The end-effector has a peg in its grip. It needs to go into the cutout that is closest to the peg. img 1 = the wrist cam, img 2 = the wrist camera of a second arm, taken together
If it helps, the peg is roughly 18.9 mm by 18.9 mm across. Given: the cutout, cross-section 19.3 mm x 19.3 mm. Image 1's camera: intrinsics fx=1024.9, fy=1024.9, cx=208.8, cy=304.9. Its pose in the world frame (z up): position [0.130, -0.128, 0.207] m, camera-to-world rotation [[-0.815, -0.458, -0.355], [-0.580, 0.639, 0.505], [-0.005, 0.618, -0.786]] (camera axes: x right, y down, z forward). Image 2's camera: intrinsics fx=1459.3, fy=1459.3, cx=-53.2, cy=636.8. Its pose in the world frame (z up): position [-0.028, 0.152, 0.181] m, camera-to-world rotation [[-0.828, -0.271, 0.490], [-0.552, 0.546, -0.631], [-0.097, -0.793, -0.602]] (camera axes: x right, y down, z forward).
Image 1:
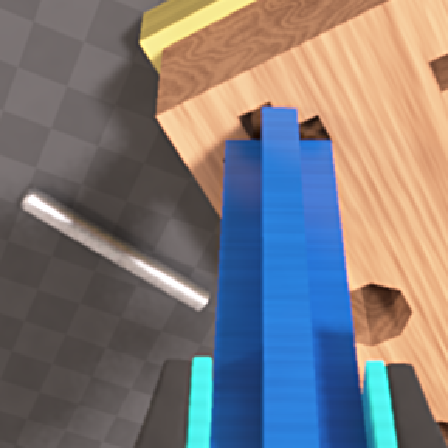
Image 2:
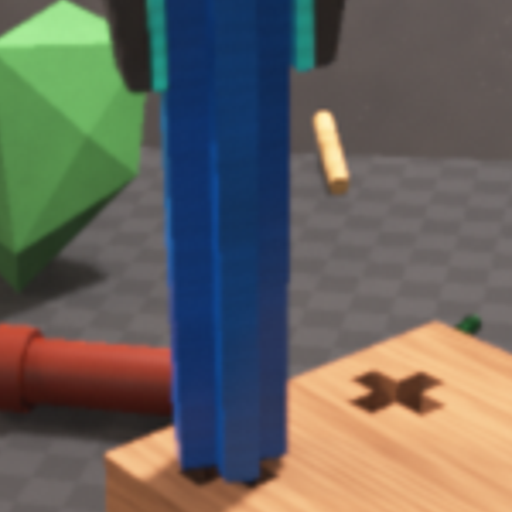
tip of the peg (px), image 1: [277, 152]
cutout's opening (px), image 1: [277, 151]
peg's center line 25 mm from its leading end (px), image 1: [280, 227]
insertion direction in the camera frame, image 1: [0.00, -0.62, 0.79]
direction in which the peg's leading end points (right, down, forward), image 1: [0.04, -0.61, 0.80]
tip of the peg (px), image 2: [231, 459]
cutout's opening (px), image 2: [230, 461]
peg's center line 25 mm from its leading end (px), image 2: [228, 330]
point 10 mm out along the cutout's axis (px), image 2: [232, 412]
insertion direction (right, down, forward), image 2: [0.10, 0.79, 0.60]
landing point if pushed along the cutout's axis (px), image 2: [231, 461]
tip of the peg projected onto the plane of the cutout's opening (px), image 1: [277, 150]
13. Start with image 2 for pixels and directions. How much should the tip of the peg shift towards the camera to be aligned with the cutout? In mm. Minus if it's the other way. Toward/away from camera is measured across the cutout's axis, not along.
0
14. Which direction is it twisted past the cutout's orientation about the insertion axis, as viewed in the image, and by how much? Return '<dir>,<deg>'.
clockwise,28.0
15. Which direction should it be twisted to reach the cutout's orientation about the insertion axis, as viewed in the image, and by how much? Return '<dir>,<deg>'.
counterclockwise,28.0
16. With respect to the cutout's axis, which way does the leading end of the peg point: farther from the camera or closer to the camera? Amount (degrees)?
0.5° closer
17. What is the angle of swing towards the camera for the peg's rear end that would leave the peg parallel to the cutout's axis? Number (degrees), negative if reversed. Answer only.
0.5
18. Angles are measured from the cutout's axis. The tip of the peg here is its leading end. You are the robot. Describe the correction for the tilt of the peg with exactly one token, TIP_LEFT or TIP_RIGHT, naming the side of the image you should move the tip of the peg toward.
TIP_LEFT
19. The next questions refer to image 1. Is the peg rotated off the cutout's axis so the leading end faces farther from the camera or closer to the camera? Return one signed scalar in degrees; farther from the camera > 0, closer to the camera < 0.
1.1
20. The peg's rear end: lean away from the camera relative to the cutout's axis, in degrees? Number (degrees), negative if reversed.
-1.1
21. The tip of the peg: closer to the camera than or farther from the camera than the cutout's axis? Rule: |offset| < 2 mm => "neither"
neither
